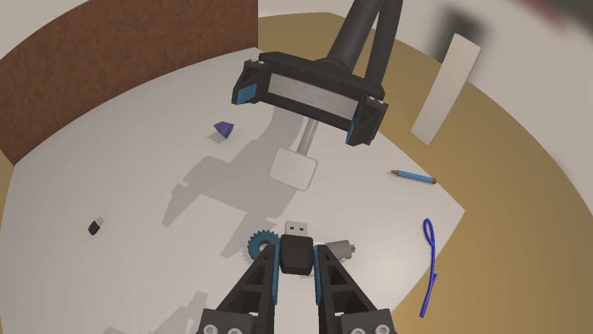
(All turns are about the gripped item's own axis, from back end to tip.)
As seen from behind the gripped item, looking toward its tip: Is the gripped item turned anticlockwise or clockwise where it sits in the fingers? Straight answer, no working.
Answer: clockwise
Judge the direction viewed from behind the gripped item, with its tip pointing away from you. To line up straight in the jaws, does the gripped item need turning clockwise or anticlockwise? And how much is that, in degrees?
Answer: 11° anticlockwise
